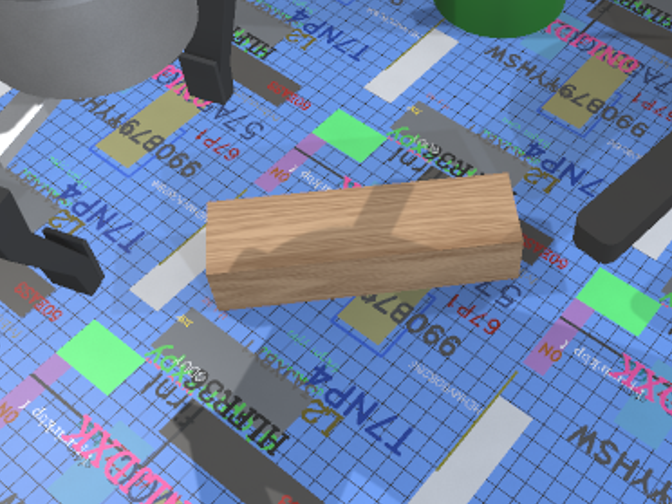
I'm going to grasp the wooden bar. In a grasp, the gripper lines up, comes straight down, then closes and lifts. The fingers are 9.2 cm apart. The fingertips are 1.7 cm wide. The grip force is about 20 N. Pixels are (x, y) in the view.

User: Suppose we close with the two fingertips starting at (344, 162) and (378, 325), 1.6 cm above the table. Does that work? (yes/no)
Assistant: yes
